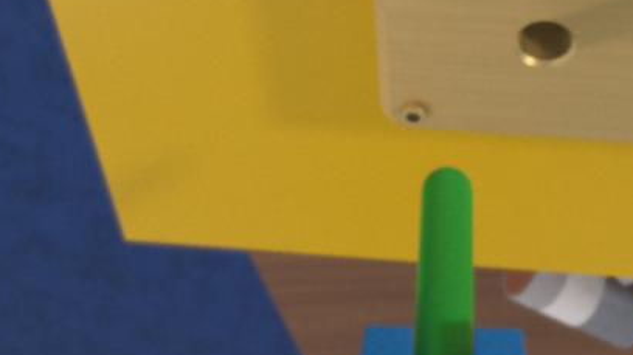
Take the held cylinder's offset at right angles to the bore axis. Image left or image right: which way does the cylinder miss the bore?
Image left

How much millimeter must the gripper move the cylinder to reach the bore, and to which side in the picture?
12.0 mm to the right

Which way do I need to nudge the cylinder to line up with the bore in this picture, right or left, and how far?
Right, 12.0 mm

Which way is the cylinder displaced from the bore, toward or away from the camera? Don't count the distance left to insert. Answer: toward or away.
away

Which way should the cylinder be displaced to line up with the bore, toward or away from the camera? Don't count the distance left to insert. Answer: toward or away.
toward

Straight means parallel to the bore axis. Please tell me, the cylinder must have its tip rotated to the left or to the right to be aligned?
To the right.
